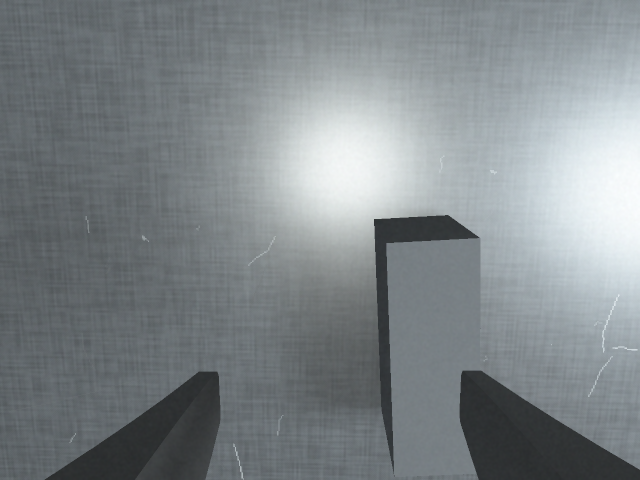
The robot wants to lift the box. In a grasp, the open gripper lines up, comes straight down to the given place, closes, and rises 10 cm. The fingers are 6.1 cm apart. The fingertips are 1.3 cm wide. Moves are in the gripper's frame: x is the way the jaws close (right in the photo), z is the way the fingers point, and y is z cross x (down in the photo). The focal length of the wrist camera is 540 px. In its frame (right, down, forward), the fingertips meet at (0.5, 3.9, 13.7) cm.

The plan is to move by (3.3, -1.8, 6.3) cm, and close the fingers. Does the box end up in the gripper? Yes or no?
Yes

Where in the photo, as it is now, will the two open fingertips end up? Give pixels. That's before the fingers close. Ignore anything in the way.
(342, 264) and (512, 263)

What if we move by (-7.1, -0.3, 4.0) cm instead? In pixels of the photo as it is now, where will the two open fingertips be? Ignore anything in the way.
(28, 326) and (213, 325)
